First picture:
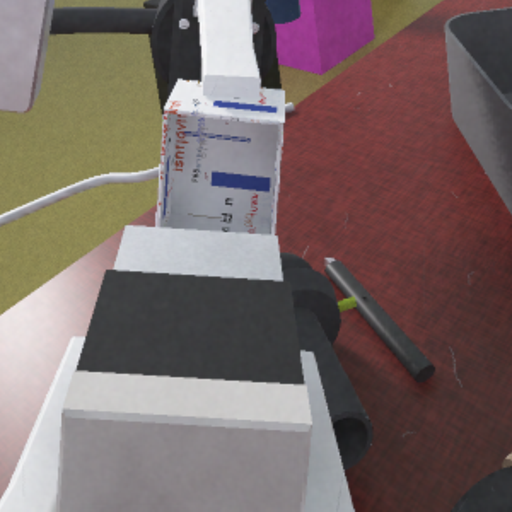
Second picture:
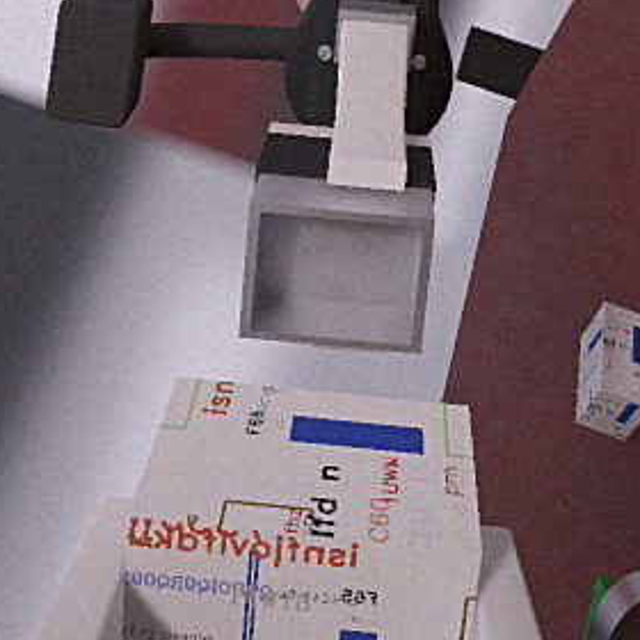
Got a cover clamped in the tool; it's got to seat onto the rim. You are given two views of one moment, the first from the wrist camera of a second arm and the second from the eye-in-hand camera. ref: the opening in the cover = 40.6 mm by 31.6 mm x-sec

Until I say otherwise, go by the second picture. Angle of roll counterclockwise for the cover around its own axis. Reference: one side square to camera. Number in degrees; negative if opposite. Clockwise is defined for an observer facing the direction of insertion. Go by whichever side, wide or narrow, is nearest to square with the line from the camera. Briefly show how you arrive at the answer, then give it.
Across its leading end, its midline runs from (172, 473) to (455, 502)
Square to the camera, that would run from (172, 470) to (455, 505)
So it's rolled about 1° counterclockwise
Final answer: 1
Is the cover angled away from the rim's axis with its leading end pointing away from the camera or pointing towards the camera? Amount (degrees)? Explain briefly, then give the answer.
Leading end at (313, 487)
20 mm back along its center line: (297, 618)
If it were straight, that would be at (301, 606)
The difference has a component of 12.9 px away from the camera
At about 7.12 px/mm, that's 12.9 / 7.12 = 1.8 mm
Its back end leans asin(1.8 / 20) = 5° that way, so its leading end points towards the camera
Final answer: 5° towards
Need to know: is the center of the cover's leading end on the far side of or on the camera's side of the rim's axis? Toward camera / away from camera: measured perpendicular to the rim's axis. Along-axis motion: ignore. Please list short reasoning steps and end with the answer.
The second picture: leading end at (313, 487), rim at (336, 279)
The first picture: leading end at (218, 189), rim at (194, 324)
Let g be the gap along the axis, d the offset away from the second picture's camera, and s the offset to the right in the second picture
s ≈ -0.1 mm
In the second picture it looks 29.1 mm out along the axis: 0.48 g + 0.88 d = 29.1
In the first picture it looks 32.0 mm out along the axis: 0.6 g - 0.8 s = 32.0
Solving: g = 53.2 mm, d = 4.0 mm
Final answer: Far side
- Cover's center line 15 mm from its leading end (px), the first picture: (223, 164)
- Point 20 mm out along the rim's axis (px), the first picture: (199, 262)
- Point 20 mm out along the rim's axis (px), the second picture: (330, 334)
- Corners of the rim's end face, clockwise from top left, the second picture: (249, 202), (435, 219), (421, 354), (238, 337)
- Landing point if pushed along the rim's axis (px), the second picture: (333, 295)
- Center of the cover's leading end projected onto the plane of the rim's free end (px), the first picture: (213, 325)
